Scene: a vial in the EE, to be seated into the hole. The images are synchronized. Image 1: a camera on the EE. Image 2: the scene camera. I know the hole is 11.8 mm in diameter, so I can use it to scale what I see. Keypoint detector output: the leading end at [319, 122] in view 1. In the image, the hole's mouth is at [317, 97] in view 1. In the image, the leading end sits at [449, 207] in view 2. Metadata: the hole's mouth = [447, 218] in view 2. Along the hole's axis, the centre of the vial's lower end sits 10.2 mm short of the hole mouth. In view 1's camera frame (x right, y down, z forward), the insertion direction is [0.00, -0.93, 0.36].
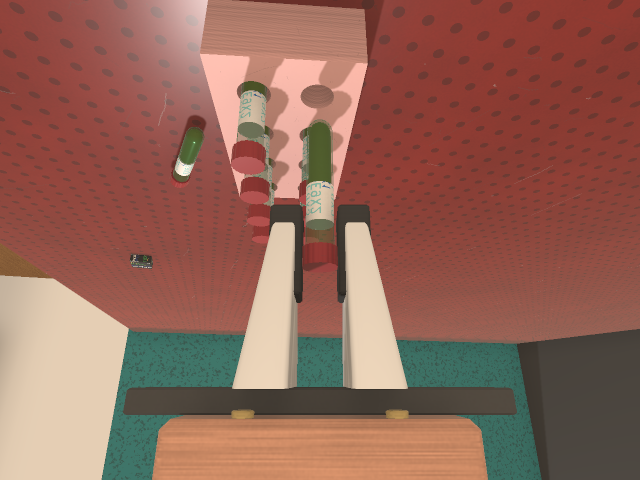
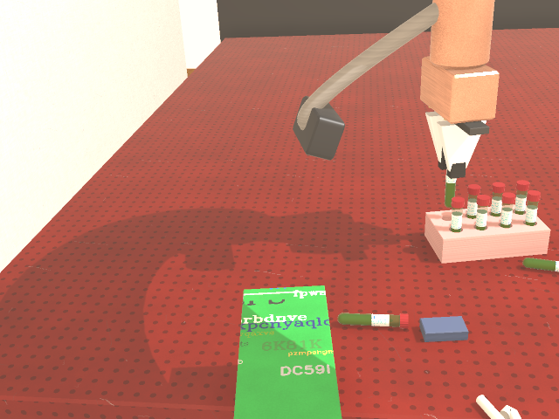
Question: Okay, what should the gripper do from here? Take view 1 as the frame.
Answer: It's lined up and straight, so guide it straight in.
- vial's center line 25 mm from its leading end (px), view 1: [319, 186]
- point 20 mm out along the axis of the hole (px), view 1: [317, 145]
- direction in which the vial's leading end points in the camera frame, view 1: [0.00, -0.93, 0.36]
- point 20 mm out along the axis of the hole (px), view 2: [449, 198]
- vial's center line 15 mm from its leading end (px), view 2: [450, 192]
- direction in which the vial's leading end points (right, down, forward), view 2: [0.05, 0.90, 0.44]
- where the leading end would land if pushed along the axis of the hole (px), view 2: [448, 217]
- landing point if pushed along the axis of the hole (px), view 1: [319, 98]

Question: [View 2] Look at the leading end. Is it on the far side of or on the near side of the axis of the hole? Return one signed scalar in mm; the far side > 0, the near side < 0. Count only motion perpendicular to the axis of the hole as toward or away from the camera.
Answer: 1

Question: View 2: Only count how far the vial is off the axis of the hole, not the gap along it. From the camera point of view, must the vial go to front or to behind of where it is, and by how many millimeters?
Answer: To front, 1 mm
